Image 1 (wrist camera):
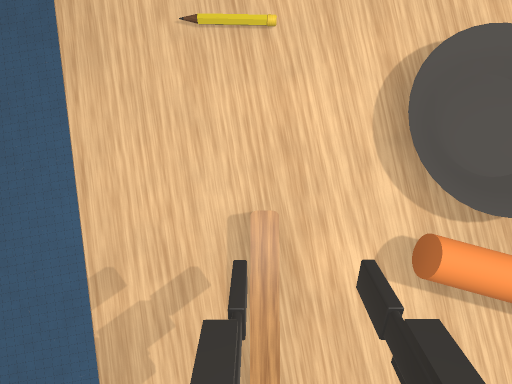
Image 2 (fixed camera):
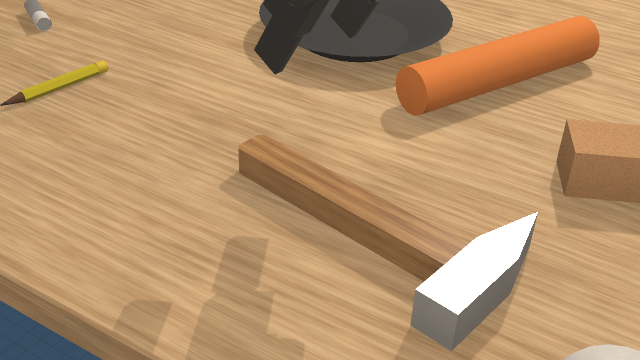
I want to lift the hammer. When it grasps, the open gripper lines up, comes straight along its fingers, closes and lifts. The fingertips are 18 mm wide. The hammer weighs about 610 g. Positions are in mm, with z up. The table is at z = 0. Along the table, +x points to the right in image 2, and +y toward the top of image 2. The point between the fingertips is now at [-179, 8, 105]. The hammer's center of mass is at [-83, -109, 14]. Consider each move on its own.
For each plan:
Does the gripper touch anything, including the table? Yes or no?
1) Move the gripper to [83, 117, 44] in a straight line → No
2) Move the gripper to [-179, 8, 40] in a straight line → No
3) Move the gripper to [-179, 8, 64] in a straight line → No
